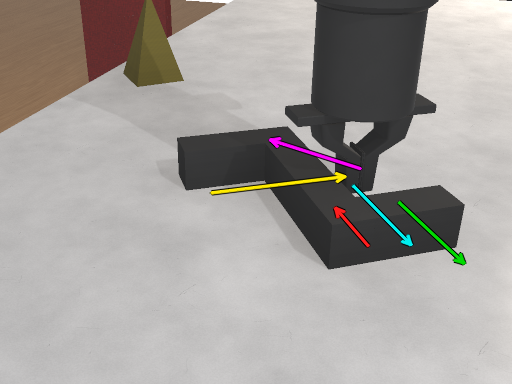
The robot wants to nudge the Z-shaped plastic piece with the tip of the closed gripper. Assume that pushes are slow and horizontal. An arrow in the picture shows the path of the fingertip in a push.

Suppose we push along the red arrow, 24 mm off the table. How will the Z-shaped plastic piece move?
It slides along with almost no turn.
